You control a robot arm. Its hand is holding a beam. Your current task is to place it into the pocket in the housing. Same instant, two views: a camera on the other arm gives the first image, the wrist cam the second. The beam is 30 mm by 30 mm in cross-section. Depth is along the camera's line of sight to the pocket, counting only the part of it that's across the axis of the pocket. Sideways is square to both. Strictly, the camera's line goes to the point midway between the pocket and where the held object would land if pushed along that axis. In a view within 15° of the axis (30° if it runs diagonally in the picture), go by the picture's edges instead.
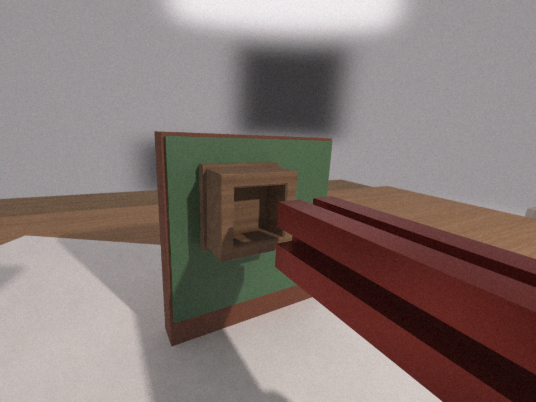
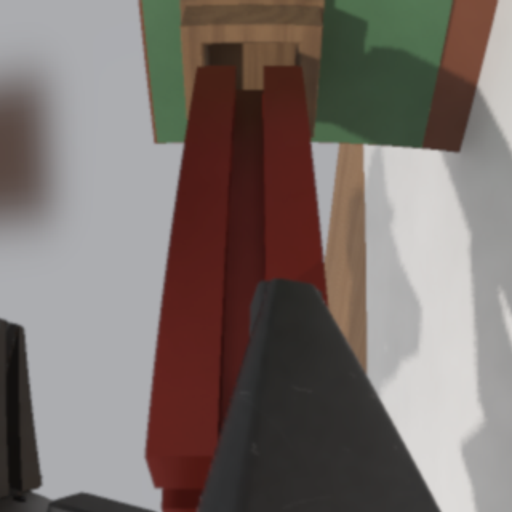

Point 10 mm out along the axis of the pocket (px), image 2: [250, 96]
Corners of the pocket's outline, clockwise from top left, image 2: [203, 44], [299, 44], [295, 121], [207, 121]
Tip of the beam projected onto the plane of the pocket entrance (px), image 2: [250, 68]
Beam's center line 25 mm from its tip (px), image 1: [344, 251]
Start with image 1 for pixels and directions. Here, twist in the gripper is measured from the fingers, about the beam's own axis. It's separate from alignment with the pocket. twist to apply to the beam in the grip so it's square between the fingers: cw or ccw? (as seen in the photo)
cw
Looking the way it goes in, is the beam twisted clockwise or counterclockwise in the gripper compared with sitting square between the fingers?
It's twisted counterclockwise in the gripper.
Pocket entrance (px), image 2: [251, 83]
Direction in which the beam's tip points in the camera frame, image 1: [-0.52, -0.23, 0.82]
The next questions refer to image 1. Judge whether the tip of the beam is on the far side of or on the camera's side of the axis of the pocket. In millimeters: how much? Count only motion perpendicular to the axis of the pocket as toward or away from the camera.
5.2 mm to the far side
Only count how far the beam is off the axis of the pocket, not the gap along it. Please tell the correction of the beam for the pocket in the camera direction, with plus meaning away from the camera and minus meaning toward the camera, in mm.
-5.2 mm
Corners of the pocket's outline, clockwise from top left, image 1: [234, 188], [286, 184], [283, 237], [234, 247]
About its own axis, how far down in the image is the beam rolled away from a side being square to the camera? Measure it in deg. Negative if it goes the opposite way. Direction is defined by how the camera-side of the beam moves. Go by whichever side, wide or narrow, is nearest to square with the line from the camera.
29
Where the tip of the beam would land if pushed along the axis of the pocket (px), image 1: [270, 213]
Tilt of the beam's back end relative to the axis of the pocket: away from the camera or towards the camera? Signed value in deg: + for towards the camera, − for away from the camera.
0
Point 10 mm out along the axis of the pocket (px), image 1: [270, 220]
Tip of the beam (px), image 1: [304, 230]
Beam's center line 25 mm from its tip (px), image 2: [248, 151]
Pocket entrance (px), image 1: [261, 215]
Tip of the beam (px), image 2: [249, 108]
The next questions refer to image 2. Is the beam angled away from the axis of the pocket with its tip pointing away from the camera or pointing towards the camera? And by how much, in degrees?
0 deg
